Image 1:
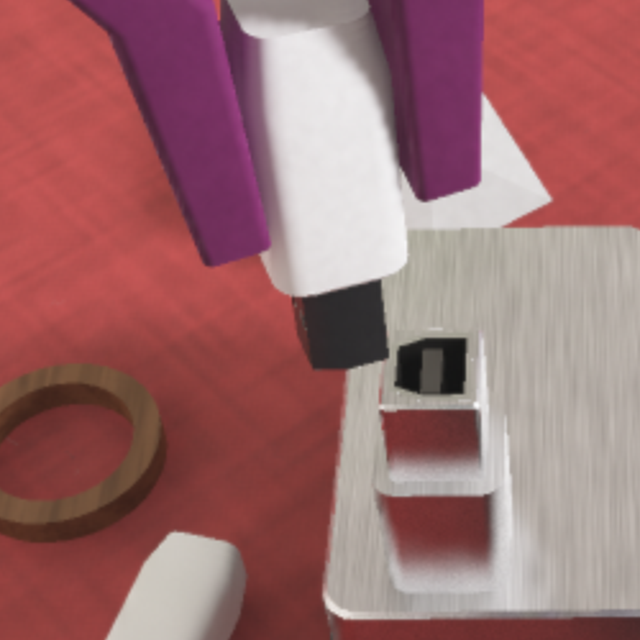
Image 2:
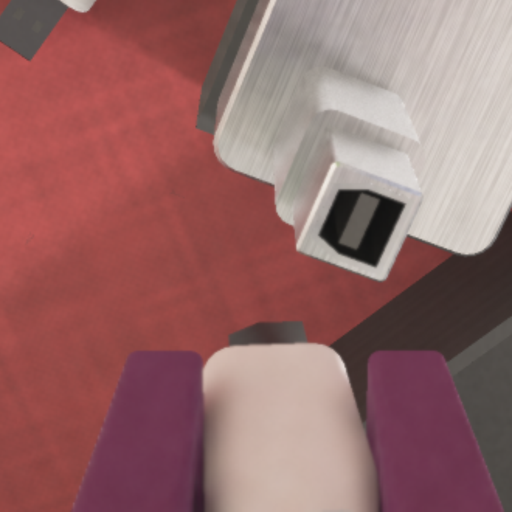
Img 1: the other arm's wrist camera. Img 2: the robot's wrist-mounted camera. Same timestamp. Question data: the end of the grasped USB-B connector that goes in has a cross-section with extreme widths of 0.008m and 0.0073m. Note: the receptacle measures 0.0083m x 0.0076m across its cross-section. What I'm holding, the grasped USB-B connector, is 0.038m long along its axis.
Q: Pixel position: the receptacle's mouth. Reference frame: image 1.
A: (431, 366)

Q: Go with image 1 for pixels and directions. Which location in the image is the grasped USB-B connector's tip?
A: (341, 344)

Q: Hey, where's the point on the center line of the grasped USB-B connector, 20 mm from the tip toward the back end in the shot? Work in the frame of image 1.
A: (318, 174)

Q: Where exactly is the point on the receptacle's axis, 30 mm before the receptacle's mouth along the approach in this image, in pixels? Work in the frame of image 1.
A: (406, 156)

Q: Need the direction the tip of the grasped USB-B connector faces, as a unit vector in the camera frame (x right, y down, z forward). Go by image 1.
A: [0.02, 0.72, 0.69]

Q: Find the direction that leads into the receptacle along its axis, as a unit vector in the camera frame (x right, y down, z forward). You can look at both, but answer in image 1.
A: [0.03, 0.64, 0.77]

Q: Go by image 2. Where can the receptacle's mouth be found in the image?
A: (359, 224)

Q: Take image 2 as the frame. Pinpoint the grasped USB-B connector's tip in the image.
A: (265, 359)

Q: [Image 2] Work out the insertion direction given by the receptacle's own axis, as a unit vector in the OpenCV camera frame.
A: [-0.02, -0.27, 0.96]

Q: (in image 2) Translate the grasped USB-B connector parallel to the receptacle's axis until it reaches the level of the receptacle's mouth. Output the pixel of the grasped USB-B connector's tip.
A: (263, 287)

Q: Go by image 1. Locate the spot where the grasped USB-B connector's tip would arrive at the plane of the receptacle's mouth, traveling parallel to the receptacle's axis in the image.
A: (359, 446)

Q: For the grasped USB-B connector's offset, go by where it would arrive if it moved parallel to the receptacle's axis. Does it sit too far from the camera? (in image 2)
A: Yes.

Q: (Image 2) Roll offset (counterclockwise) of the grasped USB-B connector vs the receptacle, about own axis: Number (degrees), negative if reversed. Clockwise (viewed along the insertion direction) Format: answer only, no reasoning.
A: 22.1

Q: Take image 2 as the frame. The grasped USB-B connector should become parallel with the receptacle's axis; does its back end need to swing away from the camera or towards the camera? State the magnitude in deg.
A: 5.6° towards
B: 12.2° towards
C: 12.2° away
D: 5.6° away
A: D

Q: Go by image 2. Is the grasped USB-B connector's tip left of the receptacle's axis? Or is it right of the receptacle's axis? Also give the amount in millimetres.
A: 11.4 mm left

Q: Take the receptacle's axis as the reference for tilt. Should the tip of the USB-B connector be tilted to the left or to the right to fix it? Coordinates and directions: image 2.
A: The tip should be tilted to the right.

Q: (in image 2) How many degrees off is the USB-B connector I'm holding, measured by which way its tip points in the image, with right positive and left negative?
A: -3.6°

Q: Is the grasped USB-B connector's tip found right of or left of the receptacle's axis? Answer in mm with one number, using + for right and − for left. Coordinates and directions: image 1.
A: -8.8

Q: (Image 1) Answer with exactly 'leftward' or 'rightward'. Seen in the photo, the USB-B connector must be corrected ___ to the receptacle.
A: rightward
